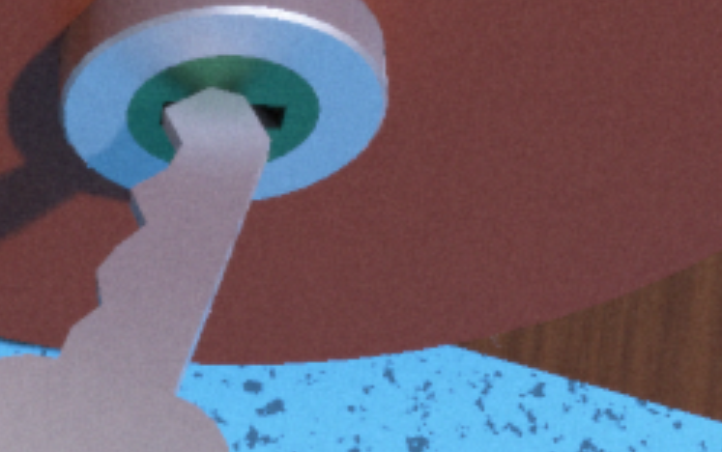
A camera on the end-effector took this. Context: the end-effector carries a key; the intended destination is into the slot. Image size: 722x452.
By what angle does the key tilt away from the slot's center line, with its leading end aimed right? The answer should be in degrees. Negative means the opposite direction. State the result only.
19.3

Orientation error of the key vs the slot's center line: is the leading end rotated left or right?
Right

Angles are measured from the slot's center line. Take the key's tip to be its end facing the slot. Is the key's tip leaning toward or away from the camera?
It's leaning away from the camera.

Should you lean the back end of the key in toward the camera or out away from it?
away

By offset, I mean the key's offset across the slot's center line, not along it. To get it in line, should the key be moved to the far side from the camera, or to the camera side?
To the far side from the camera, 3 mm.

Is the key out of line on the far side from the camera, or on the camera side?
On the camera side, 3 mm.

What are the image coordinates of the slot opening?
[222, 115]

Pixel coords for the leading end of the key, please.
[226, 101]

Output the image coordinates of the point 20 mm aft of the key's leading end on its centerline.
[139, 320]

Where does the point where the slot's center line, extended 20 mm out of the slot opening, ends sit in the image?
[231, 349]

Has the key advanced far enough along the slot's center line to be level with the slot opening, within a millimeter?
Yes

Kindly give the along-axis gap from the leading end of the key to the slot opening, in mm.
1

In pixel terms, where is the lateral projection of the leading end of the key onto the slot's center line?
[223, 121]

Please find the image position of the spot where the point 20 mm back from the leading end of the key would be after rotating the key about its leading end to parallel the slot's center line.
[235, 338]

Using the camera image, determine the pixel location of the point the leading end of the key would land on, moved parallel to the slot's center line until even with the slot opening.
[226, 94]
